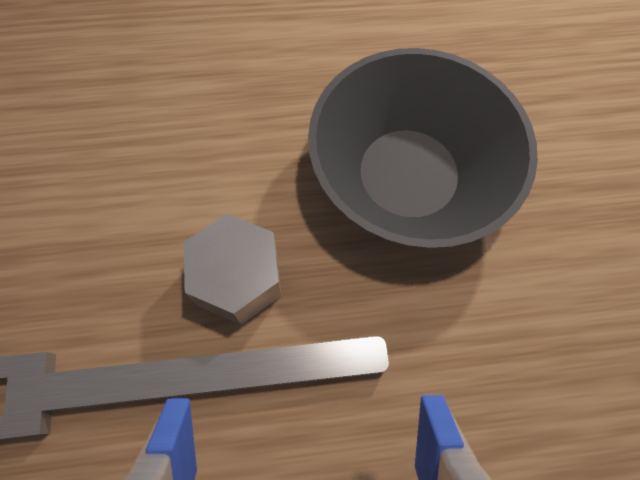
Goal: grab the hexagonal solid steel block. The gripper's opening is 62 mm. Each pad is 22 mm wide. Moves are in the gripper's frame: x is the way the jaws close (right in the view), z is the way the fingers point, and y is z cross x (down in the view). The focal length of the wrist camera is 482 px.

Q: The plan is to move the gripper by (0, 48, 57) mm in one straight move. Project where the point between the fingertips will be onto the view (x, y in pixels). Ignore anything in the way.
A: (306, 429)

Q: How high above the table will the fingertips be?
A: -2 mm

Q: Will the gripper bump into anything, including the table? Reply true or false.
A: true

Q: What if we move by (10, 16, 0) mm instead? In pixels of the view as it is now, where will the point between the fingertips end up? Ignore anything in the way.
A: (339, 477)

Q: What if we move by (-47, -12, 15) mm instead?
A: (147, 368)

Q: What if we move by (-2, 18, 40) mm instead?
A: (301, 396)

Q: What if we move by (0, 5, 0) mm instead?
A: (306, 446)
